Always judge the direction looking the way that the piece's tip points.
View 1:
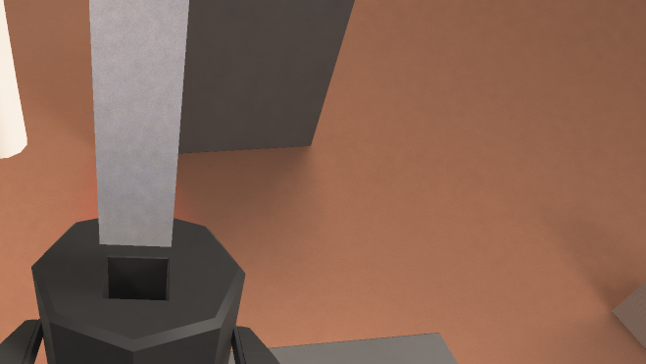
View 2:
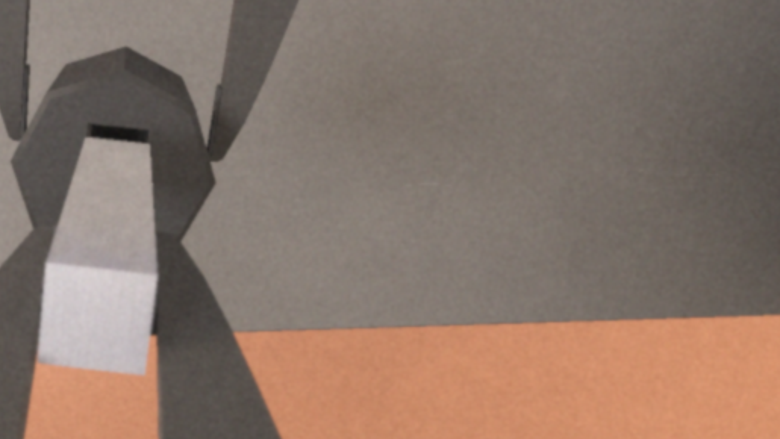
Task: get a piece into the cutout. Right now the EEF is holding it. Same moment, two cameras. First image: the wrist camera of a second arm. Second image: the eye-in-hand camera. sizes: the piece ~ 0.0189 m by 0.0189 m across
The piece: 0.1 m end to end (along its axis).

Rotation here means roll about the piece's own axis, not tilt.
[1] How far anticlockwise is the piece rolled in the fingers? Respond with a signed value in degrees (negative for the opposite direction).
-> -4
